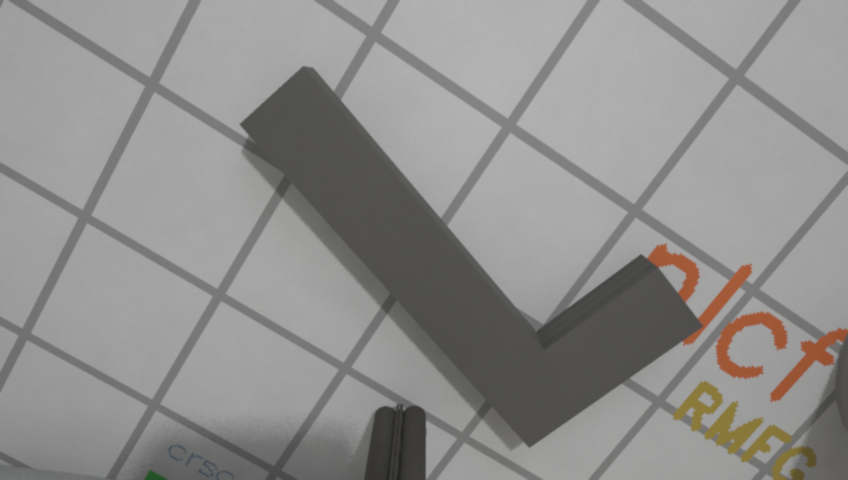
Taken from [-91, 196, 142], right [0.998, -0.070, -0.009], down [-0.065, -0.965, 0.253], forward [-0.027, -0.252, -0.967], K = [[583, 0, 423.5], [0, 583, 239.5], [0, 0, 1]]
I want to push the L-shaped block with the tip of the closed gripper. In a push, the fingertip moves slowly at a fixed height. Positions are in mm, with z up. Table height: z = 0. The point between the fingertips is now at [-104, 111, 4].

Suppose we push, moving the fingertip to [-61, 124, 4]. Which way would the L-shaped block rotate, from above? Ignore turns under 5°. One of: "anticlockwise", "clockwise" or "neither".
anticlockwise

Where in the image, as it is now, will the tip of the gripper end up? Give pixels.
[564, 365]

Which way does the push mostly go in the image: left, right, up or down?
right

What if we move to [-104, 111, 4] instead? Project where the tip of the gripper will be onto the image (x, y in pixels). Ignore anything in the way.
[400, 421]

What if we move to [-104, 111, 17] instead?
[398, 449]
